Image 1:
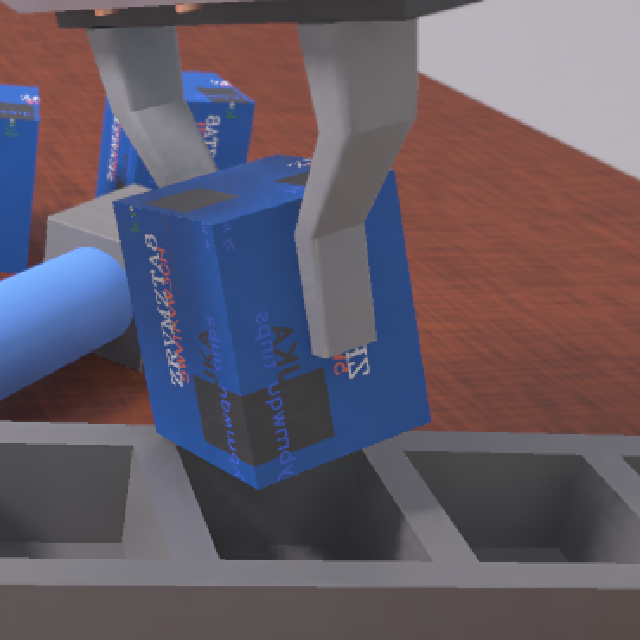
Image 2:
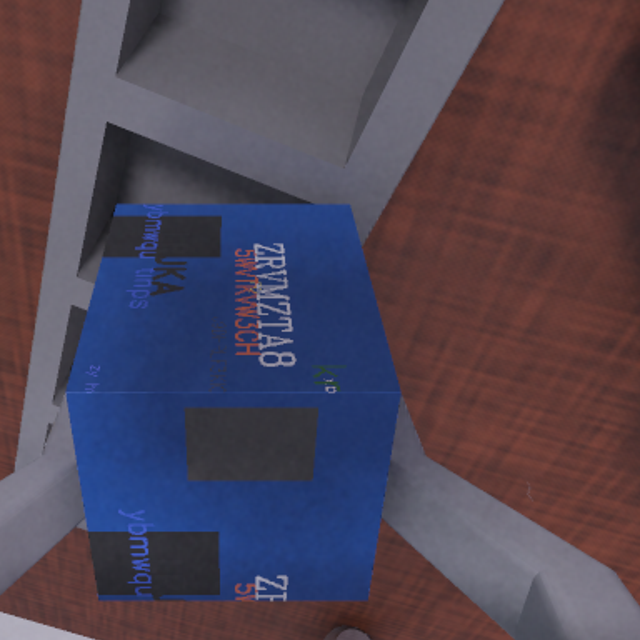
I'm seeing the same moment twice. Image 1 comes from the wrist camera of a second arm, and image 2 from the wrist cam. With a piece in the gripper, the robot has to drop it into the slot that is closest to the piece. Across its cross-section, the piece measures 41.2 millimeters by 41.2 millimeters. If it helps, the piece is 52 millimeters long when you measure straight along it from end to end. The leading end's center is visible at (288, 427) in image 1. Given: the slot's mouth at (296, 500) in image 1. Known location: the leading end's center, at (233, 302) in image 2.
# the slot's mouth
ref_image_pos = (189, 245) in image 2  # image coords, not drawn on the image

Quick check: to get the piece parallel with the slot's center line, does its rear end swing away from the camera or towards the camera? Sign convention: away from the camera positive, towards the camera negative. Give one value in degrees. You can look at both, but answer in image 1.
-4
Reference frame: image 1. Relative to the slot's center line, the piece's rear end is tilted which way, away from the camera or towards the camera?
away
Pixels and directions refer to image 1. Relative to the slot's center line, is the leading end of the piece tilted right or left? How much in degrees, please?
17° right
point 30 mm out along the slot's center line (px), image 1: (319, 367)
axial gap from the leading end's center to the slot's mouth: 10.0 mm
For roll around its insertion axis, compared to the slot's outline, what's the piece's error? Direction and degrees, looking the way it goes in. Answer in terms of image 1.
Counterclockwise 18°
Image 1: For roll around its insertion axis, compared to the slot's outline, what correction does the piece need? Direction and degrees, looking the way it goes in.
Clockwise 18°
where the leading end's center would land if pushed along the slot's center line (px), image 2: (245, 267)
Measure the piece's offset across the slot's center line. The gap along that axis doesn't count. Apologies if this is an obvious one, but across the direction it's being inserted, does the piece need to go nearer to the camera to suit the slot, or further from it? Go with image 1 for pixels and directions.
nearer
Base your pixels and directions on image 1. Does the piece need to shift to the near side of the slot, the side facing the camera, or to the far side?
near
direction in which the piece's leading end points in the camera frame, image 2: [0.00, -0.58, 0.81]
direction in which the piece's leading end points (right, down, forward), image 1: [0.19, 0.96, 0.20]
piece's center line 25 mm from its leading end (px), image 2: (233, 384)
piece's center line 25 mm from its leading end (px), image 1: (269, 314)
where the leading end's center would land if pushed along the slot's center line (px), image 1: (281, 469)
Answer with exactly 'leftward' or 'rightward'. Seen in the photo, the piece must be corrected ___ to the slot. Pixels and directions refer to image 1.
rightward
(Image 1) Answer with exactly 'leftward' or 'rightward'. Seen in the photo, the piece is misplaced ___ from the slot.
leftward
